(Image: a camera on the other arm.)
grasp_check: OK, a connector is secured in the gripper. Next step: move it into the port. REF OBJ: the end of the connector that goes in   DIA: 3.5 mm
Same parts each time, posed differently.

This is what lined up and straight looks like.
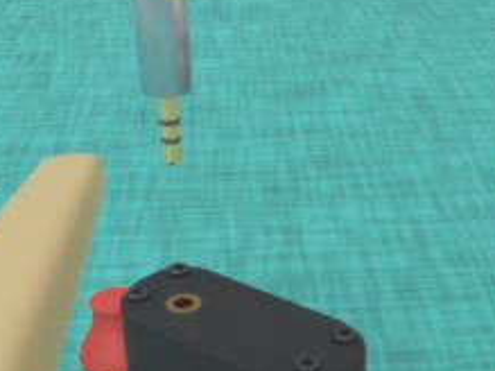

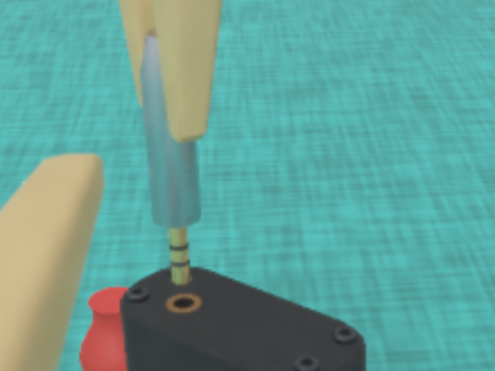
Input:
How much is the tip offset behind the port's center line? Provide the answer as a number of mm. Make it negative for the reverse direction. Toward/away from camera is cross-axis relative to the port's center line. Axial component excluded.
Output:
0.1
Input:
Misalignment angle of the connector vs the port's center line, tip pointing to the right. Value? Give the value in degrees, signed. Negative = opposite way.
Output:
-0.3
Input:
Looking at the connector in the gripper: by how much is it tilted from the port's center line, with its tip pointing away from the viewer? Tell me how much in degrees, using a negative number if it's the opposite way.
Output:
-0.1
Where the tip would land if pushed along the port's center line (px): [183, 303]
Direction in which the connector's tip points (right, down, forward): [0.01, 0.89, 0.45]
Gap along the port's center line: 4.7 mm

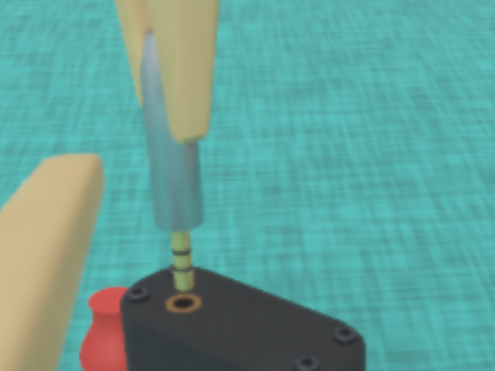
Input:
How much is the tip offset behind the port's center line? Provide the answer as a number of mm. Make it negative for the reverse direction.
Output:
-5.7
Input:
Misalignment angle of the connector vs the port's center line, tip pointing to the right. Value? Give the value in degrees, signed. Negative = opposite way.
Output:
0.3
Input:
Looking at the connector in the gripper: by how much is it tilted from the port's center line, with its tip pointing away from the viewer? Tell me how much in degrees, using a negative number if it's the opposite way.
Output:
-0.8
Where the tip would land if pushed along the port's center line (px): [187, 318]
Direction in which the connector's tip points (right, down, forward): [0.02, 0.90, 0.44]
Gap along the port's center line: 6.8 mm

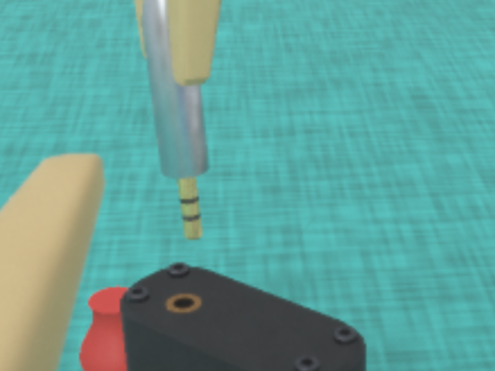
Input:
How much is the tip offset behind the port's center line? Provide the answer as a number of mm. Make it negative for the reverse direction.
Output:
4.0
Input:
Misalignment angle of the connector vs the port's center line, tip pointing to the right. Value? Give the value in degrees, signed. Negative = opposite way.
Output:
2.7
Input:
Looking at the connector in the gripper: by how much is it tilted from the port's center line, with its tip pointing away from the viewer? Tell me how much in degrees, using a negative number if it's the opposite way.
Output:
-4.3
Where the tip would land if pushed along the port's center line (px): [197, 291]
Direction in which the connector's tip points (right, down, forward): [0.07, 0.92, 0.39]
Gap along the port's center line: 12.0 mm

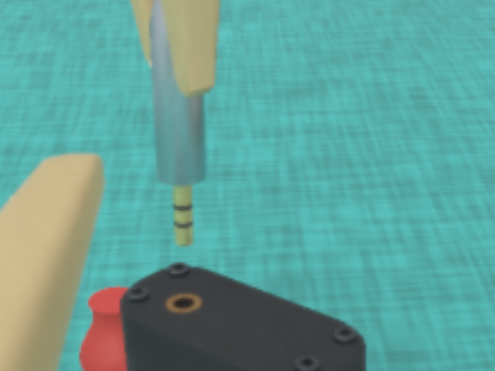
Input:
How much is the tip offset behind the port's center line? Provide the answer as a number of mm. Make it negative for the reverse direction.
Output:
-0.2
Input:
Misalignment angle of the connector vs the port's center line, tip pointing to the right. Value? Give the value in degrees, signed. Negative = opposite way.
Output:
-1.8
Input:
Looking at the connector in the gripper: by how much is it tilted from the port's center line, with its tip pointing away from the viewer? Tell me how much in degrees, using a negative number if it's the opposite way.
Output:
-0.9
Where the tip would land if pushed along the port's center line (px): [189, 303]
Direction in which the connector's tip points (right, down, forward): [-0.01, 0.90, 0.44]
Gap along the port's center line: 13.0 mm

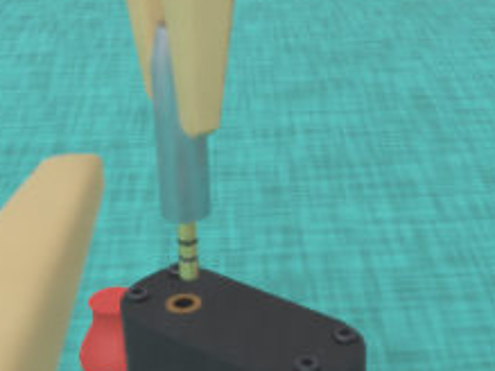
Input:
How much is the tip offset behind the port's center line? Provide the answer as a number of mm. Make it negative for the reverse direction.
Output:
-4.4
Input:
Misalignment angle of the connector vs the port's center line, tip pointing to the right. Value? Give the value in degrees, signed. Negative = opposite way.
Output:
-0.7
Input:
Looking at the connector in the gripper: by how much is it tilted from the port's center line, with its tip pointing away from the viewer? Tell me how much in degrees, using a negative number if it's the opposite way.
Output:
2.2
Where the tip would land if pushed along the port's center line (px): [192, 314]
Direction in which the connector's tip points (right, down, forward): [0.00, 0.87, 0.49]
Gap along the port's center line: 8.3 mm

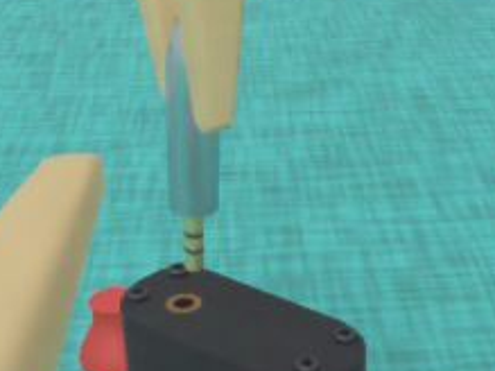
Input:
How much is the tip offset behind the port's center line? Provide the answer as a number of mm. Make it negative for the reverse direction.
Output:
-4.2
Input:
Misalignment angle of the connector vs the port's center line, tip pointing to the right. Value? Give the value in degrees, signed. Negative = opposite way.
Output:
-2.9
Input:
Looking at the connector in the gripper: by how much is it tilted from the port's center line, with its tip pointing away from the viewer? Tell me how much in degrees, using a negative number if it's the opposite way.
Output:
6.1
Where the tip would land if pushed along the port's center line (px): [197, 313]
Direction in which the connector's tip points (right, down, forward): [-0.05, 0.84, 0.54]
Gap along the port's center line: 10.0 mm

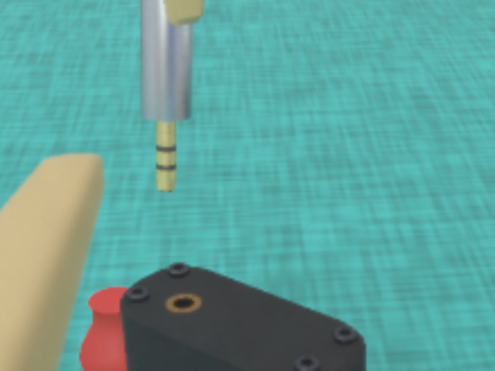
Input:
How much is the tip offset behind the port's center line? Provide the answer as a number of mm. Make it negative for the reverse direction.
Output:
-0.5
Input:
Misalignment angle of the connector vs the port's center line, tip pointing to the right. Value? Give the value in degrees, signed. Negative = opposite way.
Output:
-4.6
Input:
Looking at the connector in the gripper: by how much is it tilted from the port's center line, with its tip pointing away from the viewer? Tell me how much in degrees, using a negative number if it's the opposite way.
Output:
-8.3
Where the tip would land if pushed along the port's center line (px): [175, 305]
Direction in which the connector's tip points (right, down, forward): [-0.05, 0.95, 0.31]
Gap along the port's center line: 24.6 mm
